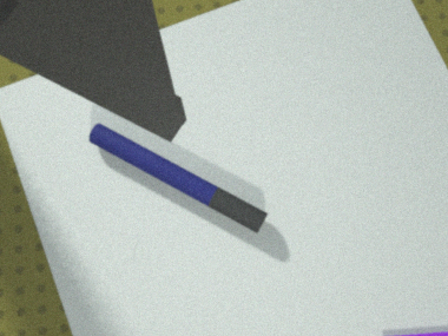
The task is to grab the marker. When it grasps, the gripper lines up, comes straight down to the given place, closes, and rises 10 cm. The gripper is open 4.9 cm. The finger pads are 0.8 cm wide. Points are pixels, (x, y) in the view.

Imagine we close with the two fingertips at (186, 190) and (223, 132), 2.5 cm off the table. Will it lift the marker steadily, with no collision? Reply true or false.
false
